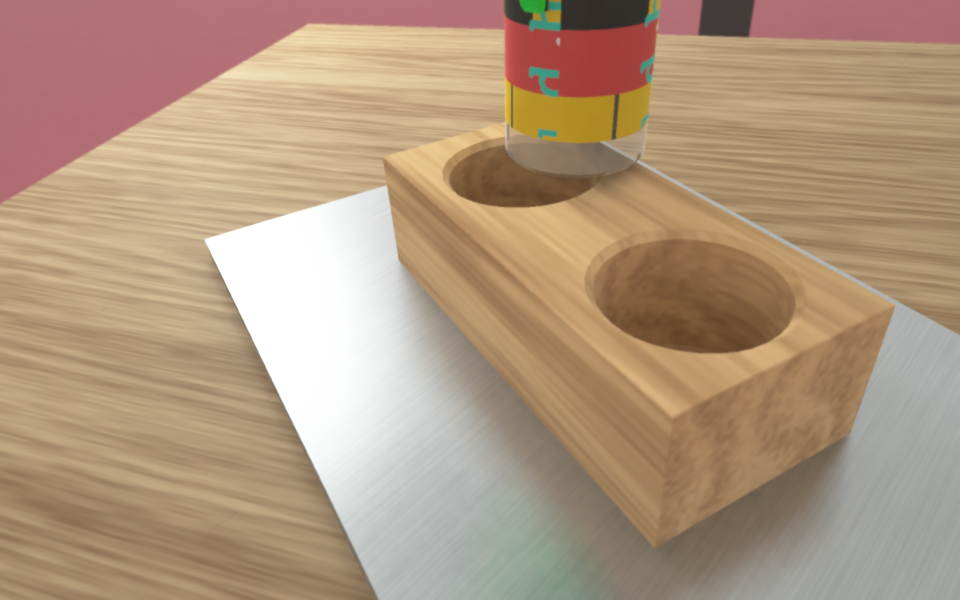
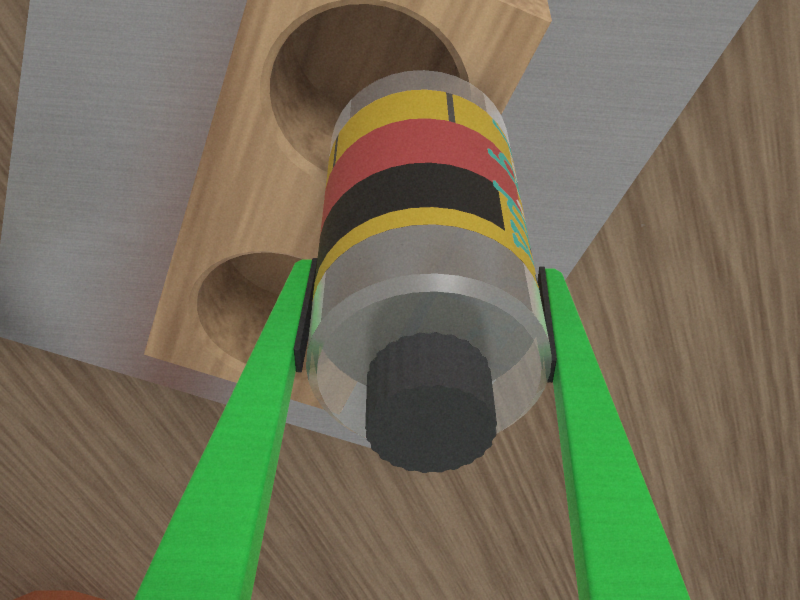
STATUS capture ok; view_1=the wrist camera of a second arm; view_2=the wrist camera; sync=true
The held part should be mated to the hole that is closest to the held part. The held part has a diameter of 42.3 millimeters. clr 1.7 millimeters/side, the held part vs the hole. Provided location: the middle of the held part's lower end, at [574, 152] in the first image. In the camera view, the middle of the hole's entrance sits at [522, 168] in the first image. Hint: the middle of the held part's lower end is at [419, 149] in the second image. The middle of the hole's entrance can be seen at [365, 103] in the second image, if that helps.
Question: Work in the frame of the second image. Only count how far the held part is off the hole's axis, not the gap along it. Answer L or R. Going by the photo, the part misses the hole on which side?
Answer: R
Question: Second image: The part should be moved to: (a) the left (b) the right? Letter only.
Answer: a
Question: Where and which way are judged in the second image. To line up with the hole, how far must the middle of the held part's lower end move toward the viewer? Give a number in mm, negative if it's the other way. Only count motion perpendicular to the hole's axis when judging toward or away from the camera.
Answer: 9.0
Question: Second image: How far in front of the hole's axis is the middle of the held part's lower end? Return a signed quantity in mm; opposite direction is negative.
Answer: -9.0
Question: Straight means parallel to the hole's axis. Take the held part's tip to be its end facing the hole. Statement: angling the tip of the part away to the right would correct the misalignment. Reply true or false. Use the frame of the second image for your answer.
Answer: true
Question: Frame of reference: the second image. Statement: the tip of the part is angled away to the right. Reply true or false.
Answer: false
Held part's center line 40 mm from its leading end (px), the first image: [580, 16]
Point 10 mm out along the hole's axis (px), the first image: [521, 137]
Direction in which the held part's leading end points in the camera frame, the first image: [0.03, 0.83, 0.56]
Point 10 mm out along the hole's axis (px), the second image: [361, 123]
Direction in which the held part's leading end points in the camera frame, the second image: [0.00, -0.64, 0.76]
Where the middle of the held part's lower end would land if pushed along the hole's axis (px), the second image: [419, 143]
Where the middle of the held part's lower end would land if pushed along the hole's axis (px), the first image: [574, 159]
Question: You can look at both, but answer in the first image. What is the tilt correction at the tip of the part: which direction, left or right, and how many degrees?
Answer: Right, 2°
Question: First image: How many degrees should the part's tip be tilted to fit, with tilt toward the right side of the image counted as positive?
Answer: 2°
